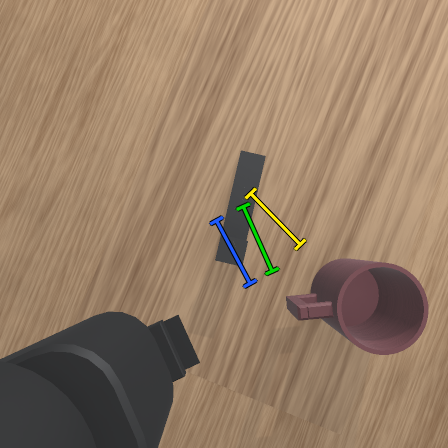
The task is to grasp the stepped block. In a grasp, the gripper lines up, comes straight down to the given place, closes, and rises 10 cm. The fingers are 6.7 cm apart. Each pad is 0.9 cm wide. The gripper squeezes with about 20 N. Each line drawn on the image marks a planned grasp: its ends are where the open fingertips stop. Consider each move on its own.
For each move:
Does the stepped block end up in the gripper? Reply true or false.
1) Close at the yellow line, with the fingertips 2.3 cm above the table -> false
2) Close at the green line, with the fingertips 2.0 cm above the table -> false
